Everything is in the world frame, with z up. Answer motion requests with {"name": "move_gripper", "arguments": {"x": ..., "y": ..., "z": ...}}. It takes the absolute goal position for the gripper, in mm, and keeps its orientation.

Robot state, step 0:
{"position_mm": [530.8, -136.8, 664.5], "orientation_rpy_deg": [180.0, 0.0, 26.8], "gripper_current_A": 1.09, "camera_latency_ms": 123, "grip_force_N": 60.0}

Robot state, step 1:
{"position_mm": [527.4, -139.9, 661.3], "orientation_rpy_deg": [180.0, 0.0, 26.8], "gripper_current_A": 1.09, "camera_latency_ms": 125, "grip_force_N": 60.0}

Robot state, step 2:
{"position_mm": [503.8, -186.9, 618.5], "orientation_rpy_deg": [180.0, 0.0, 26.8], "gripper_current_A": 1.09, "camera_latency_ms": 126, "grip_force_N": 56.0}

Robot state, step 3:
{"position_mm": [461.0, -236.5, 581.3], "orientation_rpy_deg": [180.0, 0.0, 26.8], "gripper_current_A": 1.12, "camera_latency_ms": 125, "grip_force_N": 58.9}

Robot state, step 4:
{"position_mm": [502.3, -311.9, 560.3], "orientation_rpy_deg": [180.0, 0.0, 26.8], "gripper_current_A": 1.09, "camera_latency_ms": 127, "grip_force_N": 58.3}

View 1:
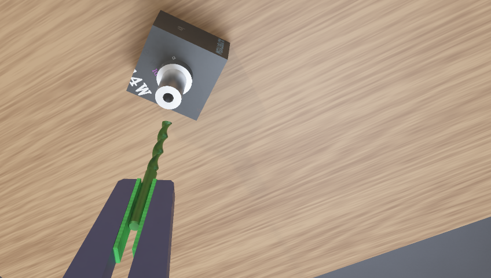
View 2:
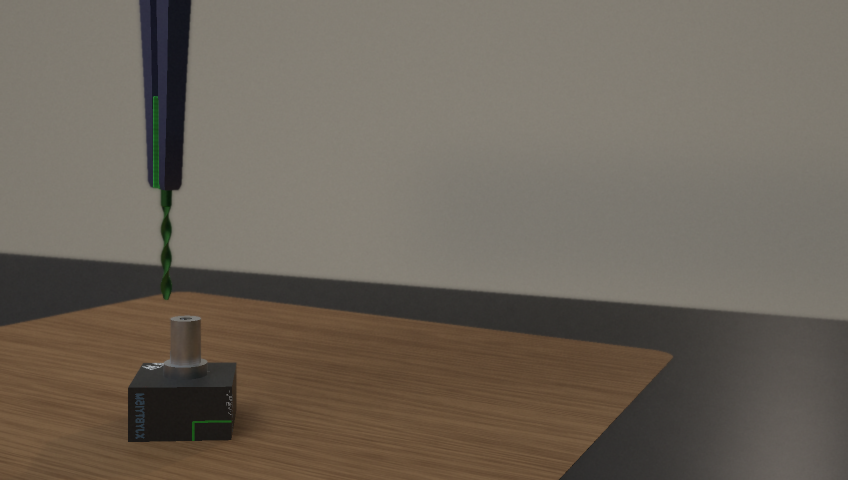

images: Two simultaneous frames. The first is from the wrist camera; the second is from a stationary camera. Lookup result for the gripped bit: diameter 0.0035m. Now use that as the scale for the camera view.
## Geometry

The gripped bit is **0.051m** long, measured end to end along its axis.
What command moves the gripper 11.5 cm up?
{"name": "move_gripper", "arguments": {"x": 502.3, "y": -311.9, "z": 675.3}}

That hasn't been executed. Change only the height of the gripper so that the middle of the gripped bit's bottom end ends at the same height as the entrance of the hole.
{"name": "move_gripper", "arguments": {"x": 502.3, "y": -311.9, "z": 553.7}}
